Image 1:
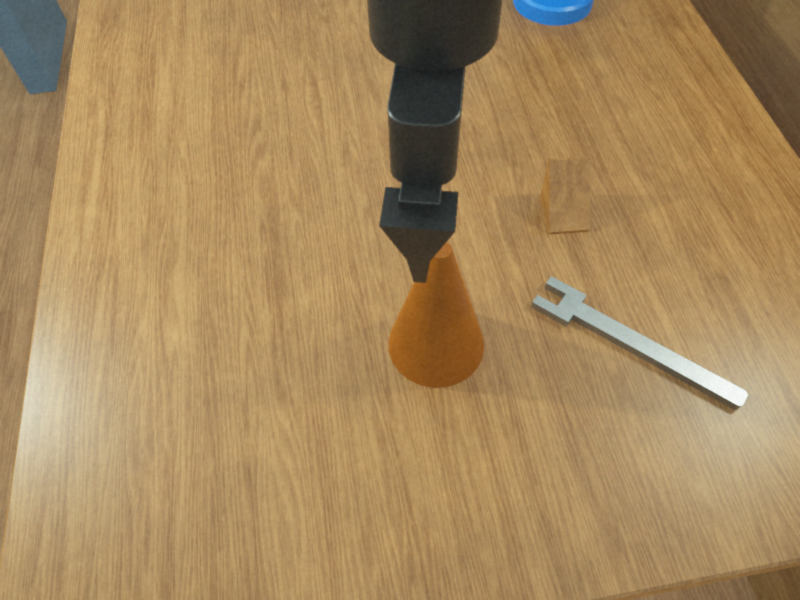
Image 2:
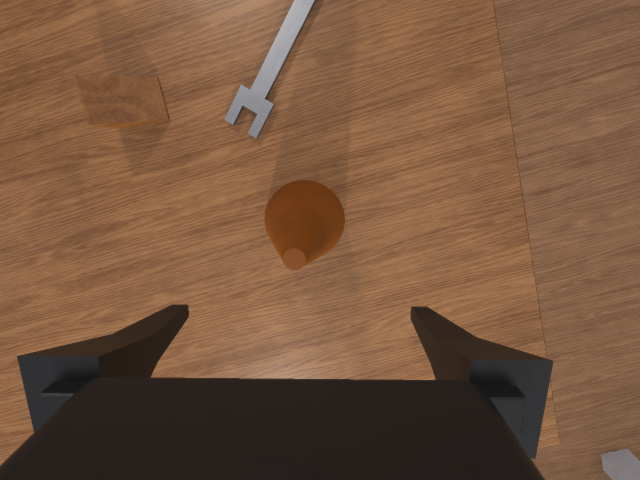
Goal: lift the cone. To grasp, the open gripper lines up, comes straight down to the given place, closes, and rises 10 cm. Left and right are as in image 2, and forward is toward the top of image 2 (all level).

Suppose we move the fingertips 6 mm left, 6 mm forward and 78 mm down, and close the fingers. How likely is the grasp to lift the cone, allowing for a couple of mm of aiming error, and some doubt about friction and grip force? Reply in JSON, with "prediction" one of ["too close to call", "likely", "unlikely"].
{"prediction": "likely"}

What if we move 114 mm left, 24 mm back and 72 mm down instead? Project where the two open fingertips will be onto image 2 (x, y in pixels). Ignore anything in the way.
(62, 296) and (212, 298)

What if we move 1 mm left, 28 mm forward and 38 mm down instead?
(208, 231) and (394, 233)

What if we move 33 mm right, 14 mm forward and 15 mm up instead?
(252, 293) and (503, 295)

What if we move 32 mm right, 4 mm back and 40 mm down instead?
(272, 285) and (450, 287)
